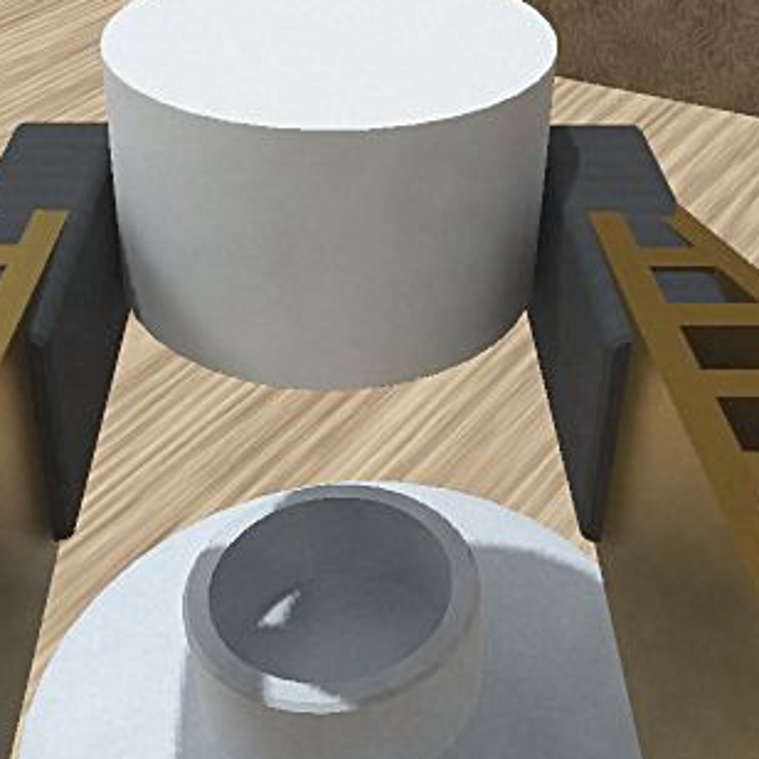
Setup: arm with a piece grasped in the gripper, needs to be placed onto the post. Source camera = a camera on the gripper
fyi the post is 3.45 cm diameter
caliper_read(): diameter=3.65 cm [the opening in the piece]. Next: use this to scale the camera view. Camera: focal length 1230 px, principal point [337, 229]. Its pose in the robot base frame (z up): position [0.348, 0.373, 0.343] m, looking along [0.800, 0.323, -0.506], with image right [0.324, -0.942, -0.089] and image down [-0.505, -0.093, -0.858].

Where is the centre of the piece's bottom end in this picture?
[328, 267]
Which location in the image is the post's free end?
[329, 582]
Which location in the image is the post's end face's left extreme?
[187, 600]
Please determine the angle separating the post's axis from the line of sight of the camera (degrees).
44
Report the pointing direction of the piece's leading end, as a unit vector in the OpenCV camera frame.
[-0.01, 0.86, 0.50]
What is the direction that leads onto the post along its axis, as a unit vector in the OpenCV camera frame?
[0.09, 0.86, 0.51]
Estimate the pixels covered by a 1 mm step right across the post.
8.7
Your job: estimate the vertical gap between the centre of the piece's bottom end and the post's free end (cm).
4.05
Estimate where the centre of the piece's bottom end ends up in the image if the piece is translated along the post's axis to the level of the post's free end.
[360, 556]
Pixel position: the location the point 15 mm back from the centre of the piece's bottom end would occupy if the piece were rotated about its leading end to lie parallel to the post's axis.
[313, 134]
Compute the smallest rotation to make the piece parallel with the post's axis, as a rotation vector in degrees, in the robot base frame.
[-5, -2, 0]
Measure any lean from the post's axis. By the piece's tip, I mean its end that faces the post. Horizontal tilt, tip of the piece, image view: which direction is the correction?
Right
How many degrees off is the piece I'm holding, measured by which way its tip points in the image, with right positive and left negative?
-6°
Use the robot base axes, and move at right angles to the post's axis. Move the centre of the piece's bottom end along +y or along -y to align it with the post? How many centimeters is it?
0.22 cm +y
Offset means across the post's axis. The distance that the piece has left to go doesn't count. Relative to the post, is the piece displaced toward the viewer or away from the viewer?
Away from the viewer
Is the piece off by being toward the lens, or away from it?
Away from the lens, 3.4 mm.
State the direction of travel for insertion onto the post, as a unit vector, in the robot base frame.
[0.00, 0.00, -1.00]
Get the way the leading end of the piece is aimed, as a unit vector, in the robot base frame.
[-0.03, 0.09, -1.00]
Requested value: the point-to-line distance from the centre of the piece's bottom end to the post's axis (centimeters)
0.52
